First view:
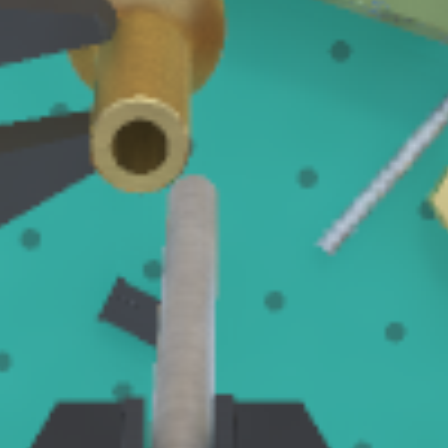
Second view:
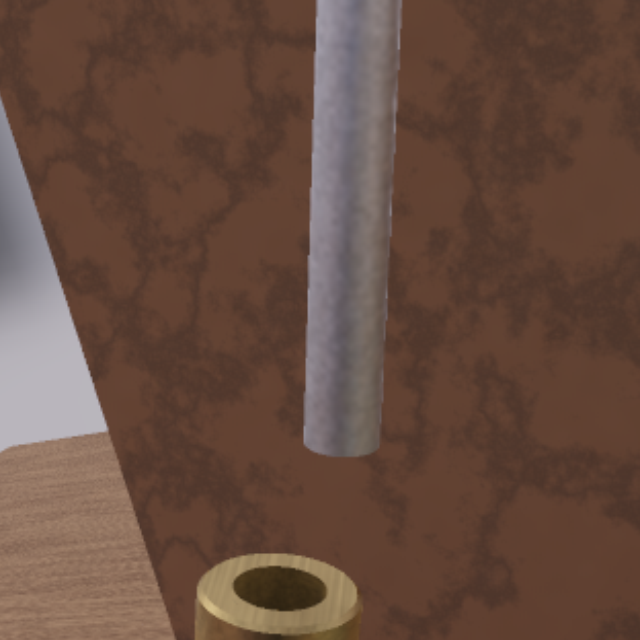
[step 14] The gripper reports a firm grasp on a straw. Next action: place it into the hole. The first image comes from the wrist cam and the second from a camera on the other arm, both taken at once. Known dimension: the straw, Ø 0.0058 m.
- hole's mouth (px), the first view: [139, 147]
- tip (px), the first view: [193, 198]
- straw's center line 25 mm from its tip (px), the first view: [189, 284]
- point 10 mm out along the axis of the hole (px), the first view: [138, 179]
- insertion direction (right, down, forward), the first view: [0.00, -0.54, 0.84]
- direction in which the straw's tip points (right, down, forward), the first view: [0.03, -0.51, 0.86]
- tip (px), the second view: [341, 442]
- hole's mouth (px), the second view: [280, 587]
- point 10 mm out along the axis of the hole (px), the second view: [288, 461]
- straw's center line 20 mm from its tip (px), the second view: [352, 179]
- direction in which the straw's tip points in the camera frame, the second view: [-0.02, 0.95, 0.31]
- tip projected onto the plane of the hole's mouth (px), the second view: [332, 558]
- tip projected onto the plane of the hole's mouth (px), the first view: [192, 167]
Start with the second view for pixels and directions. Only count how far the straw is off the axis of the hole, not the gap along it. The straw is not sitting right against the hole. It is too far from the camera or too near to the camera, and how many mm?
Too far from the camera, by 5.7 mm.
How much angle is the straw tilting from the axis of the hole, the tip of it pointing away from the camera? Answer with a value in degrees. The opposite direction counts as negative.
1
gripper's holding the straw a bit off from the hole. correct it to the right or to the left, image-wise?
to the left
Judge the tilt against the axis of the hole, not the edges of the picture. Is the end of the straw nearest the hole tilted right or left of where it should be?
right
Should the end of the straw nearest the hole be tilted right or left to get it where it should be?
left
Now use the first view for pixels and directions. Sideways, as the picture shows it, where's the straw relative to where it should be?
Too far right
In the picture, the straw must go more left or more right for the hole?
More left
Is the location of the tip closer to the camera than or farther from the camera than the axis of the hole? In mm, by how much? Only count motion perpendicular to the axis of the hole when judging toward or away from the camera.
2.5 mm farther
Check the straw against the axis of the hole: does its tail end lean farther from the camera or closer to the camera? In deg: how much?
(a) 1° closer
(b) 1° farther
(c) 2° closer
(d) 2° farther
c
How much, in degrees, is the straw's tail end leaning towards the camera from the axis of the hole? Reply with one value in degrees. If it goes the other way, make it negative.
2
